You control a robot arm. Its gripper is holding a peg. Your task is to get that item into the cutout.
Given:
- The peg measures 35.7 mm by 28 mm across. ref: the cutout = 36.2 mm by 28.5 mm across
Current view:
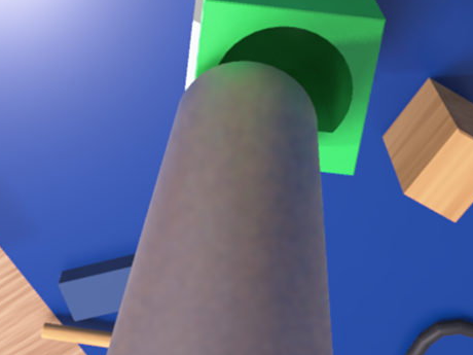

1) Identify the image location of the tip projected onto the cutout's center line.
(284, 103)
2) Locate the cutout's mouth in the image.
(282, 91)
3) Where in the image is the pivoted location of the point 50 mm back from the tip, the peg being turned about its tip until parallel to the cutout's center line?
(252, 257)
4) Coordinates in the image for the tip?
(246, 125)
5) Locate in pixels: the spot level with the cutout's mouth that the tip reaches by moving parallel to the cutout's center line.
(245, 113)
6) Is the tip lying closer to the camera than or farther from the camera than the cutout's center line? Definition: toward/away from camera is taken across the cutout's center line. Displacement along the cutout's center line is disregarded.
farther
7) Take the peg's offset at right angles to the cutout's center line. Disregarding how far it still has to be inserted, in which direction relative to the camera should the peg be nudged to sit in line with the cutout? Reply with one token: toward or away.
toward
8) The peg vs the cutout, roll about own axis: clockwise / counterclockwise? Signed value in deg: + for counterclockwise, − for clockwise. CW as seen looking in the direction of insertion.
+6
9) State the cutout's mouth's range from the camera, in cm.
19.7 cm
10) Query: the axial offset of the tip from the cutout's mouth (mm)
6.5 mm
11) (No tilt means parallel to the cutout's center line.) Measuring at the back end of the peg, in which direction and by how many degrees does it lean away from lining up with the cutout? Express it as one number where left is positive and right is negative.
+4°
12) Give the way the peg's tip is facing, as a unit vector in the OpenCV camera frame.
[0.11, -0.33, 0.94]
